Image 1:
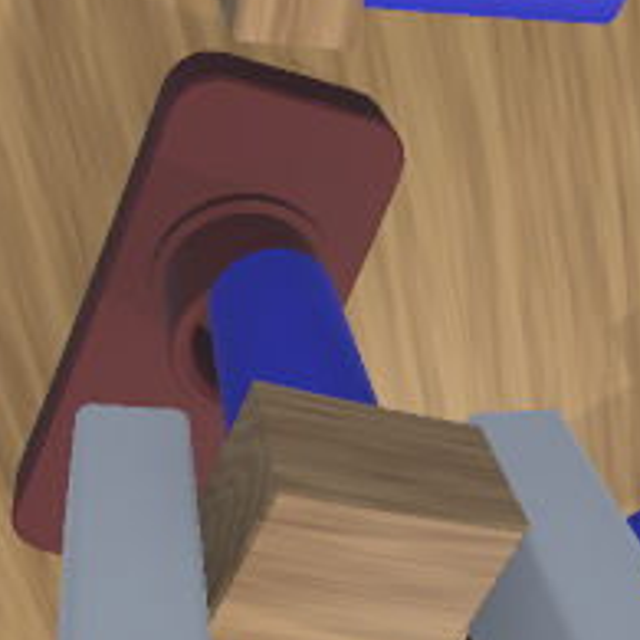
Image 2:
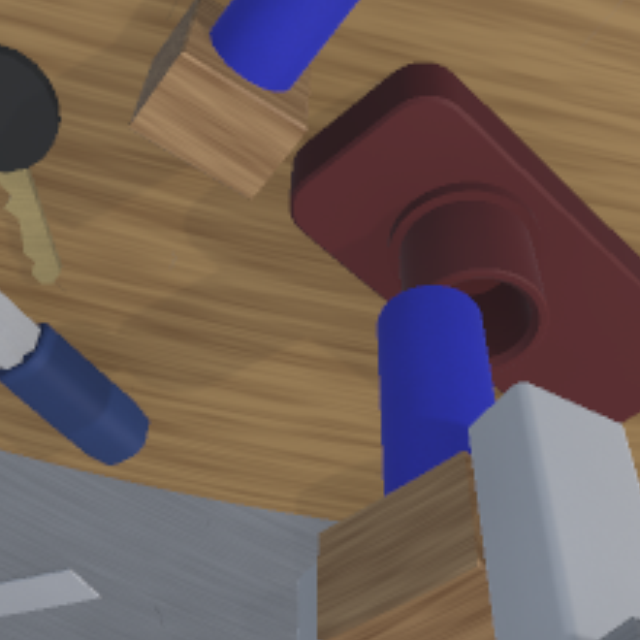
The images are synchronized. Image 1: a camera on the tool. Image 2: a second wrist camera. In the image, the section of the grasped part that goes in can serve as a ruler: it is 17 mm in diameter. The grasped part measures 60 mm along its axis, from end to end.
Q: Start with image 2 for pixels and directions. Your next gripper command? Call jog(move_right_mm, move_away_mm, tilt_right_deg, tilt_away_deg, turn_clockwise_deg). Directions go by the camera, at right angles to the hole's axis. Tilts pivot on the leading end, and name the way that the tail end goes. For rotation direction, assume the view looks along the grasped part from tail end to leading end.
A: jog(7.8, 6.9, 0, 0, 0)
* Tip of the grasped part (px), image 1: (271, 304)
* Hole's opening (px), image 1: (257, 349)
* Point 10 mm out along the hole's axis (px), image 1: (265, 386)
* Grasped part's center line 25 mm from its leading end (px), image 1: (298, 406)
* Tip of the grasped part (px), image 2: (429, 324)
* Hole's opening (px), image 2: (477, 325)
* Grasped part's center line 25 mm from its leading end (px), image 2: (441, 437)
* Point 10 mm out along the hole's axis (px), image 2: (483, 365)
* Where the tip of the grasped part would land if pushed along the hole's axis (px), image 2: (427, 302)
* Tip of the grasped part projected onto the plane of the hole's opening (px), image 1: (266, 284)
